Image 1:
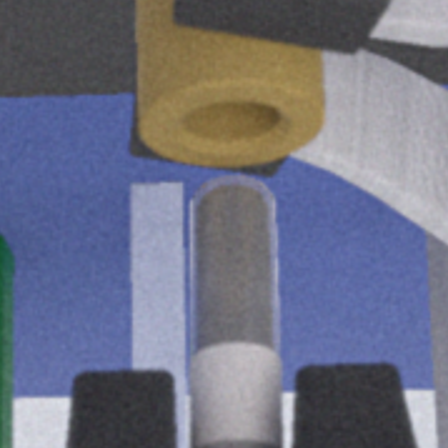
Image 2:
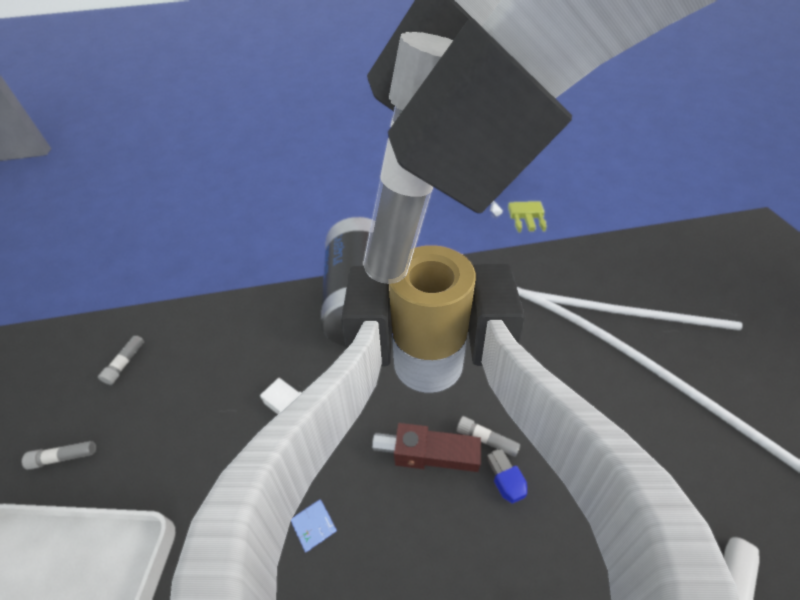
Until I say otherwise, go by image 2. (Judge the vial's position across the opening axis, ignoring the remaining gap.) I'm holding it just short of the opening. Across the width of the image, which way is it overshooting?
To the left.
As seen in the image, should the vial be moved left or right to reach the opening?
Right
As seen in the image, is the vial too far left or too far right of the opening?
Too far left
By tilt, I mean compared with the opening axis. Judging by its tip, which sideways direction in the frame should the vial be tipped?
Right
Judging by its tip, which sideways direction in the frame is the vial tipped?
Left
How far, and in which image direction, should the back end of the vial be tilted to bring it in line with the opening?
14° to the left
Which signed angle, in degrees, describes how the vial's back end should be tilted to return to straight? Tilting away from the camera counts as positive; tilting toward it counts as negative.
-4°
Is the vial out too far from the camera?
No
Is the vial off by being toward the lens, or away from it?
Toward the lens, 2.4 mm.
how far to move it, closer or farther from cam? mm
farther, 2.4 mm
